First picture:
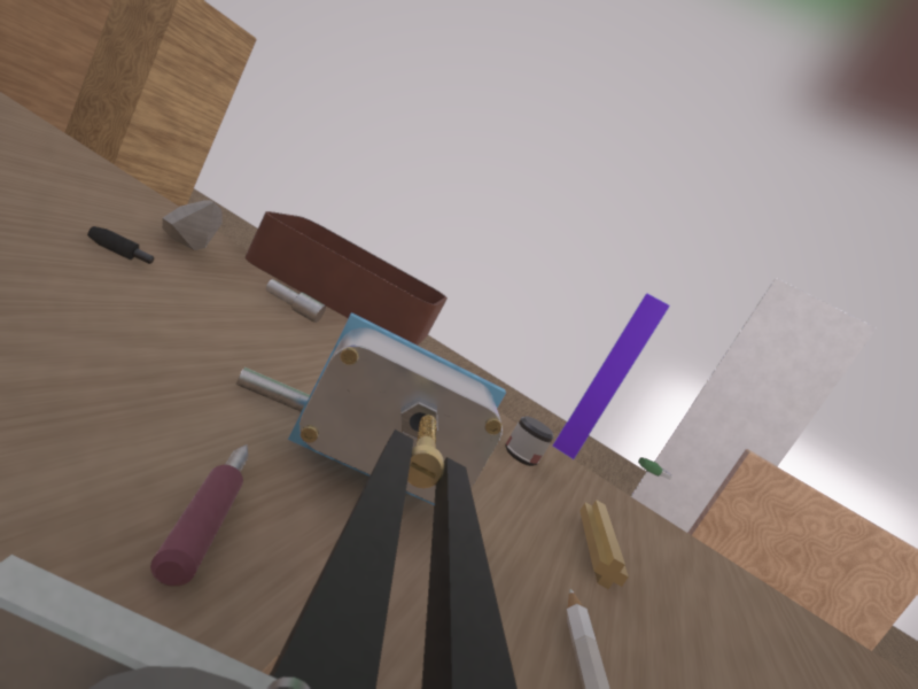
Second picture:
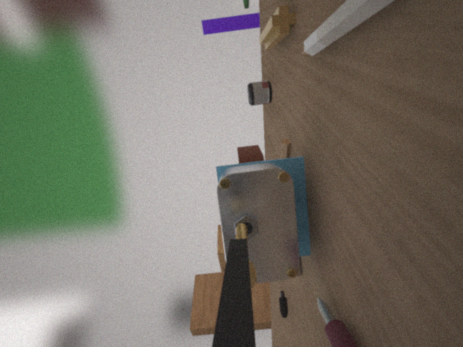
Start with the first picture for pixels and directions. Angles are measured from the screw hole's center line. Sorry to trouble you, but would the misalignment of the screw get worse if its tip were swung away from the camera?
Yes
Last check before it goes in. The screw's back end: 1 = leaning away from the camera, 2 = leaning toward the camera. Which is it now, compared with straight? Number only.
2
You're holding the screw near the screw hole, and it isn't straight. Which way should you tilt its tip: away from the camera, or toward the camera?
toward
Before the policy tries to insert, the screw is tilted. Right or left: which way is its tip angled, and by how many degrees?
Right, 2.6 degrees
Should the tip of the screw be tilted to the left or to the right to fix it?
The tip should be tilted to the left.
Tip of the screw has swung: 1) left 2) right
2
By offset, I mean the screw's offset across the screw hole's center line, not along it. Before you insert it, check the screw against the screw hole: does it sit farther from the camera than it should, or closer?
Closer
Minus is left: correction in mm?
-3.1 mm
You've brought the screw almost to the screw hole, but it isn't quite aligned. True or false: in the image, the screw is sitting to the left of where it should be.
False
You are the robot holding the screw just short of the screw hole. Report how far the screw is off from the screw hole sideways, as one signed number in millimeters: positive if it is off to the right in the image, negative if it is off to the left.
+3.1 mm
